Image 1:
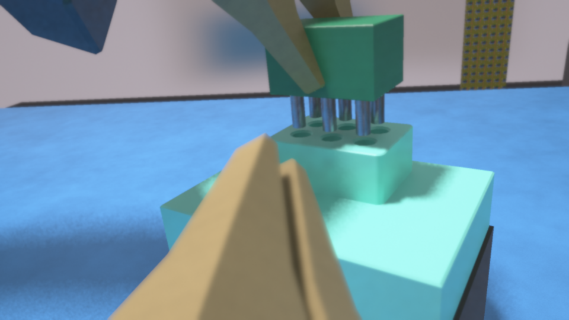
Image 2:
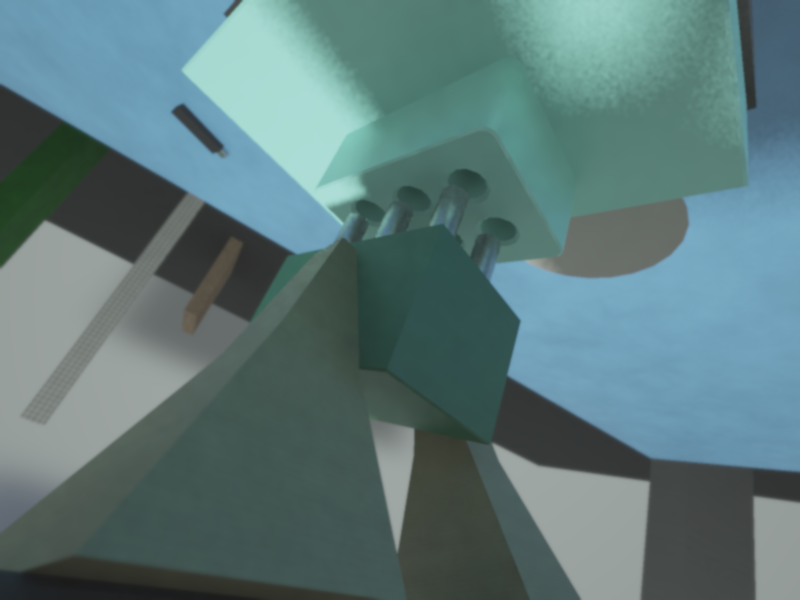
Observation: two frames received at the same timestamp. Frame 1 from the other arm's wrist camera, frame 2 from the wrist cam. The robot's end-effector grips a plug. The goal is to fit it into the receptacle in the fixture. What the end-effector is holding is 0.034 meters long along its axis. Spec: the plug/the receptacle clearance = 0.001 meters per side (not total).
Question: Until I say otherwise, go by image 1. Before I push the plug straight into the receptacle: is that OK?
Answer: Not yet. Shift the plug 1.3 mm further from the camera. Then guide it straight in.
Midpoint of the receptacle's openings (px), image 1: (339, 131)
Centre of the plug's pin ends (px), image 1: (337, 124)
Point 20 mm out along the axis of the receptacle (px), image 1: (337, 75)
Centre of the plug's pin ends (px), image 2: (419, 230)
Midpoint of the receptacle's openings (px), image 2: (429, 222)
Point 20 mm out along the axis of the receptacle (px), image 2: (395, 308)
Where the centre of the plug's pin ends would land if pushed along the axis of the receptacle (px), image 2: (424, 218)
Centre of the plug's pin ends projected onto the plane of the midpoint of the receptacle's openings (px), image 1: (338, 133)
